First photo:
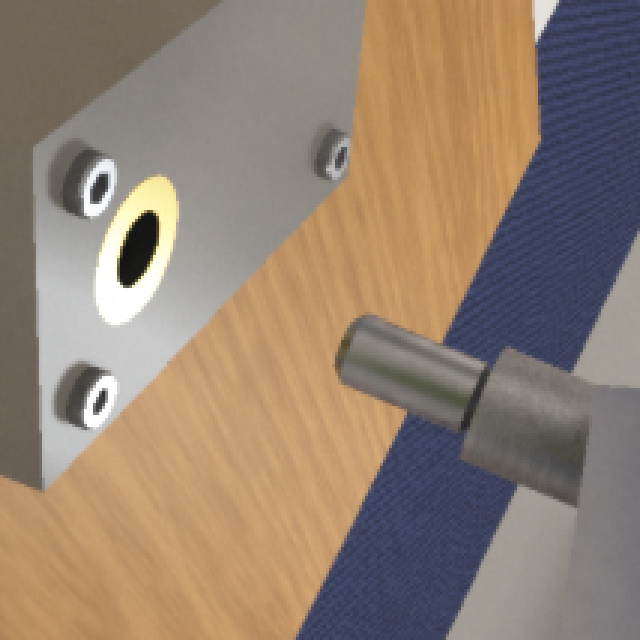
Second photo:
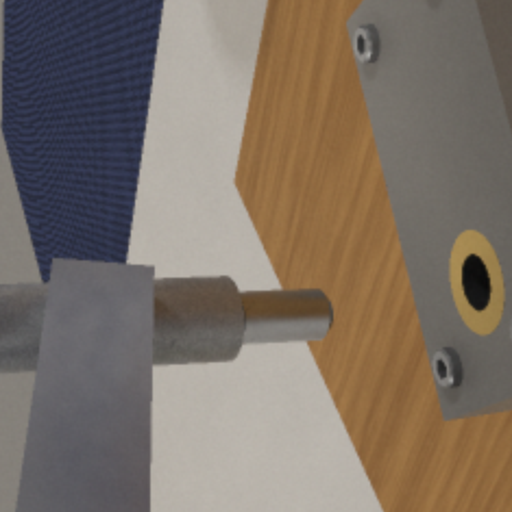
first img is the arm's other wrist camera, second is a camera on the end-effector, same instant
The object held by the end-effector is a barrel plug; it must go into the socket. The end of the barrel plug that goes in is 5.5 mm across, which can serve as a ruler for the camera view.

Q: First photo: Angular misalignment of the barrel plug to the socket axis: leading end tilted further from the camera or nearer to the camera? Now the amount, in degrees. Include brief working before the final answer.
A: Leading end at [345, 343]
10 mm back along its center line: [471, 397]
If it were straight, that would be at [470, 391]
The difference has a component of 3.9 px further from the camera
At about 3.07 px/mm, that's 3.9 / 3.07 = 1.3 mm
Its back end leans asin(1.3 / 10) = 7° that way, so its leading end points nearer to the camera
Final answer: nearer, 7°
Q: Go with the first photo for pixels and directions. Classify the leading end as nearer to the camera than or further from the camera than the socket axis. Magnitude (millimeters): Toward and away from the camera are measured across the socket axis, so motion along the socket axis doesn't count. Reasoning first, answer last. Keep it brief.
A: The first photo: leading end at [345, 343], socket at [137, 249]
The second photo: leading end at [324, 314], socket at [476, 282]
Let g be the gap along the axis, d the offset away from the first photo's camera, and s the offset downward in the first photo
s ≈ 1.1 mm
In the first photo it looks 15.9 mm out along the axis: 0.91 g + 0.41 d = 15.9
In the second photo it looks 1.0 mm across the axis (down is positive): -0.87 d + 0.49 s = 1.0
Solving: g = 17.7 mm, d = -0.5 mm
Final answer: nearer, 0.5 mm
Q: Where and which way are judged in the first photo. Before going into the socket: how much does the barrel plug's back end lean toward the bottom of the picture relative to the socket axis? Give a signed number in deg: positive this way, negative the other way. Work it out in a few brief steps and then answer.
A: Leading end at [345, 343]
10 mm back along its center line: [471, 397]
If it were straight, that would be at [470, 391]
The difference has a component of 5.3 px toward the bottom of the picture
At about 13.86 px/mm, that's 5.3 / 13.86 = 0.4 mm
Its back end leans asin(0.4 / 10) = 2° that way, so its leading end points toward the top of the picture
Final answer: 2
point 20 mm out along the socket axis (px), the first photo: [380, 341]
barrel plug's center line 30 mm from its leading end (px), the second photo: [47, 327]
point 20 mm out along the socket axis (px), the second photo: [300, 308]
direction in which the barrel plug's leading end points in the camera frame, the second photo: [0.97, -0.04, 0.25]
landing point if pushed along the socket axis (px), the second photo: [480, 290]
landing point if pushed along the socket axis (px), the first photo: [129, 262]
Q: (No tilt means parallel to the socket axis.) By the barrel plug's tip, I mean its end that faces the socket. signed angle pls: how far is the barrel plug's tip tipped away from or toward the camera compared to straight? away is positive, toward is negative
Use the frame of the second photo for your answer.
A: +6°
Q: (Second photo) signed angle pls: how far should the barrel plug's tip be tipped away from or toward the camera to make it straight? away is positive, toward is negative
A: -6°
